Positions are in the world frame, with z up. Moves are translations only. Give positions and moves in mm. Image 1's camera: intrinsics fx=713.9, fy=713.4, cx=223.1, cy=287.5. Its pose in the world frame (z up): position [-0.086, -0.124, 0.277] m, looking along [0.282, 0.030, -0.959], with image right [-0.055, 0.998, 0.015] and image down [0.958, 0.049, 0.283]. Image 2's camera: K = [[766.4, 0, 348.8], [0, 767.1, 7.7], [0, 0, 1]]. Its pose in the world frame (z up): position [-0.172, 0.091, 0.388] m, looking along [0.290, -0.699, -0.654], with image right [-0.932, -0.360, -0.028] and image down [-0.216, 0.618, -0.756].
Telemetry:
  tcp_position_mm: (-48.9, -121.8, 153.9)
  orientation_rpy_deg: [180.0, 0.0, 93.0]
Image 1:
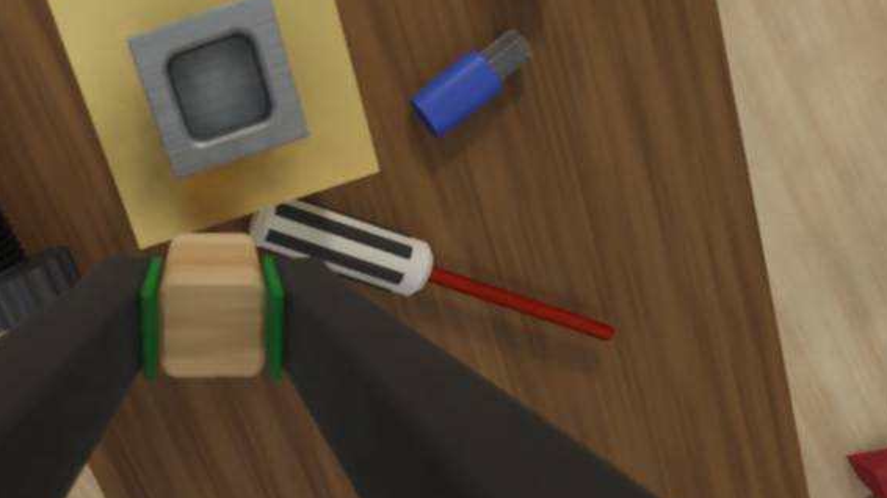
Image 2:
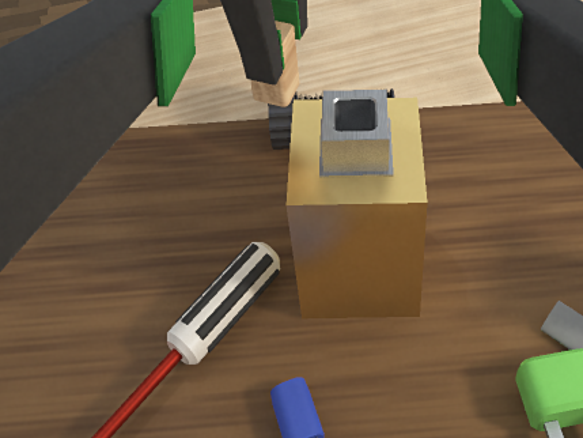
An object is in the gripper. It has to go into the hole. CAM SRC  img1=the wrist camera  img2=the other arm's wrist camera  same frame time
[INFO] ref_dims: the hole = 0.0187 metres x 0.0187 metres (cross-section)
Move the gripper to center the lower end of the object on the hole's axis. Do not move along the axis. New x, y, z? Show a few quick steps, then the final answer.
Now at (-48.9, -121.8, 153.9)
Move by (-38.5, -0.4, 0.0)
x: -48.9 - 38.5 = -87.4
y: -121.8 - 0.4 = -122.2
z: 153.9 + 0.0 = 153.9
So: (-87.4, -122.2, 153.9)
